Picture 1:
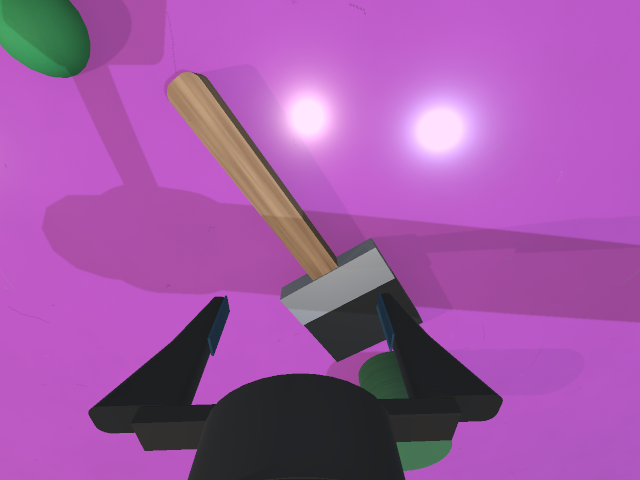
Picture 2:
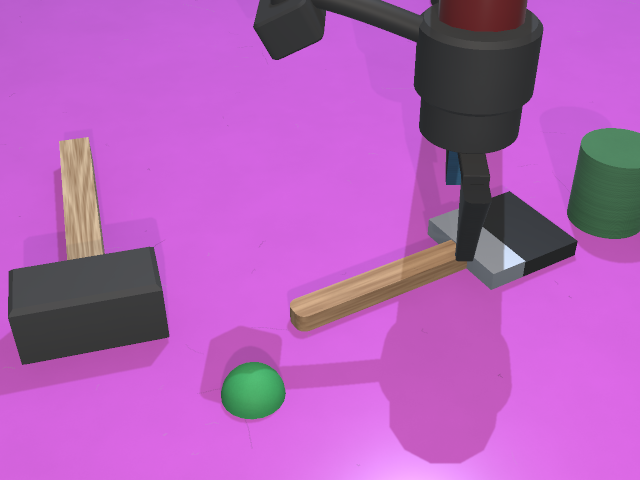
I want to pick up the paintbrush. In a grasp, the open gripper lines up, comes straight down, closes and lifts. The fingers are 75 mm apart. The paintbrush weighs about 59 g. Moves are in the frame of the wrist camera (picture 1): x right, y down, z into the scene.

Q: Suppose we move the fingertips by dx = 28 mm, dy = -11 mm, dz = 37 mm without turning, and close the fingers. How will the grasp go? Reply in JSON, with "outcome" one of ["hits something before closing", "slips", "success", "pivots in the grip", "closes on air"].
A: {"outcome": "success"}

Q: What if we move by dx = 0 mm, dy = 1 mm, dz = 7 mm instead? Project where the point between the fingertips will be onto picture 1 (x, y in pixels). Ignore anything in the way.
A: (303, 300)

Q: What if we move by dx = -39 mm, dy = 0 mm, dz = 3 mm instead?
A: (228, 300)
